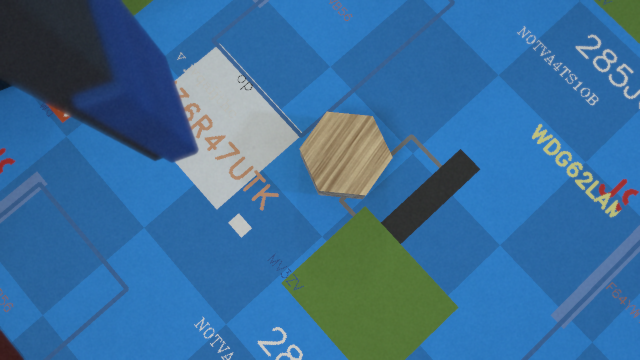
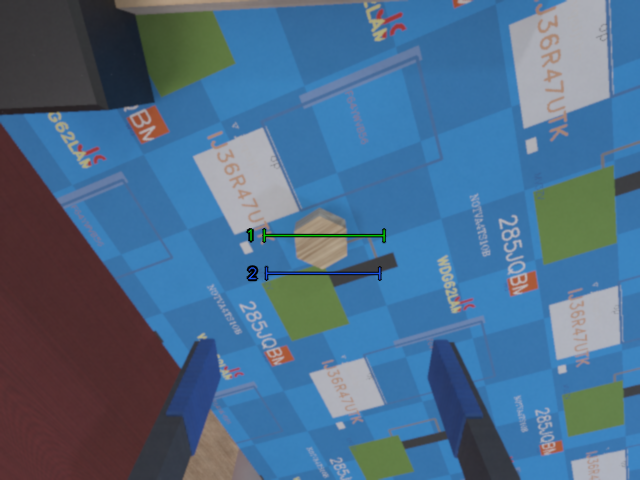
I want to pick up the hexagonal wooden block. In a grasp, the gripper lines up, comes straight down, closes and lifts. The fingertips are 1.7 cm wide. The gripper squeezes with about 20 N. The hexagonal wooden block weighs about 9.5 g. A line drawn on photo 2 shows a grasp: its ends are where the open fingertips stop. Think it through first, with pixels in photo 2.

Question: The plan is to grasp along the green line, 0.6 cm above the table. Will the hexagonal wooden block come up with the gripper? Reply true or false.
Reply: Open fingertips: (264, 235) and (384, 235)
Way in: clear.
The fingers overlap it by 1.0 cm from their tips.
Width at the pads: 3.4 cm
Once gripped, the pads press on it head-on.
Weight: about 9.5 g
Center of mass: (321, 238), 0.2 cm horizontally from the middle of where it's gripped
The pads can hold that.
Answer: true
